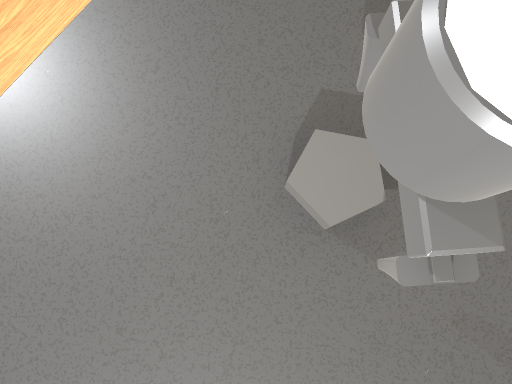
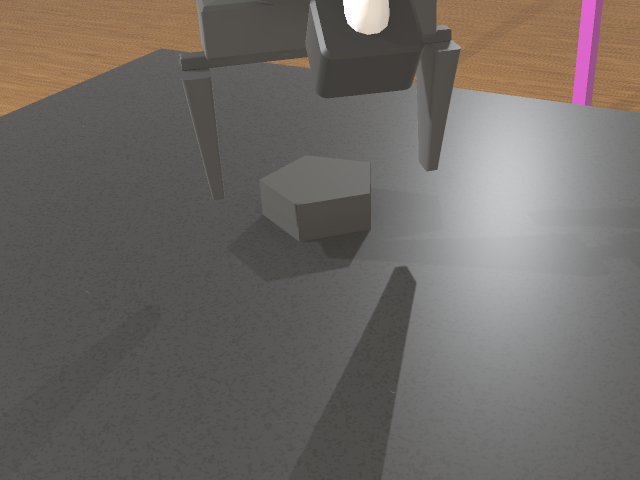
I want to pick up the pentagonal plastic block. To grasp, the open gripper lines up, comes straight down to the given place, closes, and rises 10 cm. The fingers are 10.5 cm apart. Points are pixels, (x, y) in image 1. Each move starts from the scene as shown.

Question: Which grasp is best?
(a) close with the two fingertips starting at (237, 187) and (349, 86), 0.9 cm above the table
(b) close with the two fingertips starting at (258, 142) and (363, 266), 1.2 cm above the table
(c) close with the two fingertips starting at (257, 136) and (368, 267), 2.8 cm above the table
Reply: (b)
